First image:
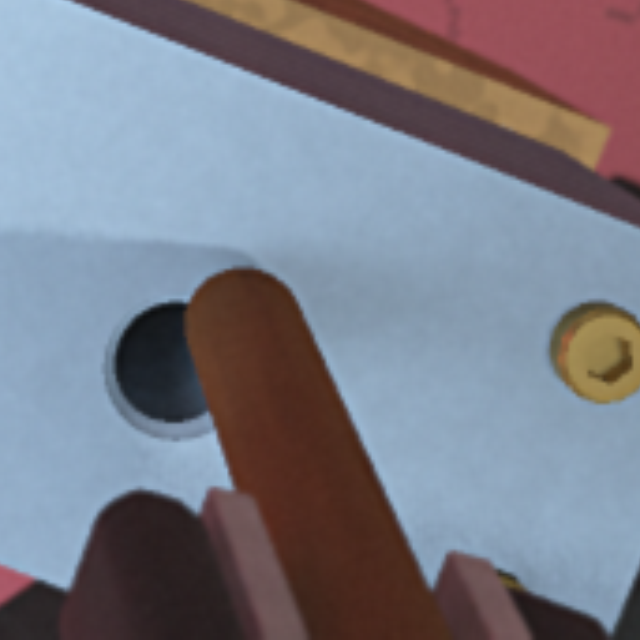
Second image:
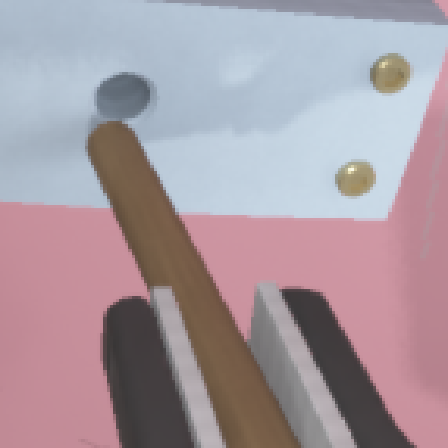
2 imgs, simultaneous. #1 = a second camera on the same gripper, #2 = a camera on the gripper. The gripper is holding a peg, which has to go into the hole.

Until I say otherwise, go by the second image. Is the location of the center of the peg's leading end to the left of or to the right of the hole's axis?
Left
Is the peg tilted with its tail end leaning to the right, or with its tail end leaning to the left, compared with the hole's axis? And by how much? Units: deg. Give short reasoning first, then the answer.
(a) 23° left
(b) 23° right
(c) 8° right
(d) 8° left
Tip at [109, 141]
30 mm back along its center line: [212, 351]
If it were straight, that would be at [159, 373]
The difference has a component of 57.0 px to the right
At about 14.05 px/mm, that's 57.0 / 14.05 = 4.1 mm
Its tail end leans asin(4.1 / 30) = 8° that way, so its tip points to the left
=> c
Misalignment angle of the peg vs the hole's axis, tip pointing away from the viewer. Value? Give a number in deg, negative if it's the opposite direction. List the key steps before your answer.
If it were straight, the peg would be seen about 35° from end-on
It's seen about 35° from end-on
Its tail end leans 35 - 35 = 0°
=> 0
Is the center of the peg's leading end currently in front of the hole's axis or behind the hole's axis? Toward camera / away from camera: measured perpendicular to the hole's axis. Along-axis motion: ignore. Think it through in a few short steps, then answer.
The second image: tip at [109, 141], hole at [123, 100]
The first image: tip at [242, 322], hole at [178, 366]
Let g be the gap along the axis, d the offset away from the second image's camera, and s the offset to the right in the second image
s ≈ -2.1 mm
In the second image it looks 3.4 mm out along the axis: 0.55 g + 0.83 d + 0.02 s = 3.4
In the first image it looks 0.1 mm out along the axis: 0.39 g - 0.74 d - 0.54 s = 0.1
Solving: g = 2.3 mm, d = 2.6 mm
=> Behind
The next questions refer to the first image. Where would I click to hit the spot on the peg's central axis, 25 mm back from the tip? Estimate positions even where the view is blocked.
[345, 586]
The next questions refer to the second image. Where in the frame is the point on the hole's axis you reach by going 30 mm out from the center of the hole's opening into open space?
[178, 320]
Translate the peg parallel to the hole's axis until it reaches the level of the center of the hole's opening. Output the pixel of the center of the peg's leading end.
[107, 128]
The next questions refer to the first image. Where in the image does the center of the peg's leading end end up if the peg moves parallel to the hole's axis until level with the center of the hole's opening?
[228, 305]
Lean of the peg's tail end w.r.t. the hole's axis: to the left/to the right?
Left
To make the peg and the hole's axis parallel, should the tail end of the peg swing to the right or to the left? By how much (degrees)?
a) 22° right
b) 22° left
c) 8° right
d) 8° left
c
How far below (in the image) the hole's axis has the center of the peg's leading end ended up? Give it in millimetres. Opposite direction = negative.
-2.6
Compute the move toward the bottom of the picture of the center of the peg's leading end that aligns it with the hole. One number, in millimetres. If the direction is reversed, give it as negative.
2.6
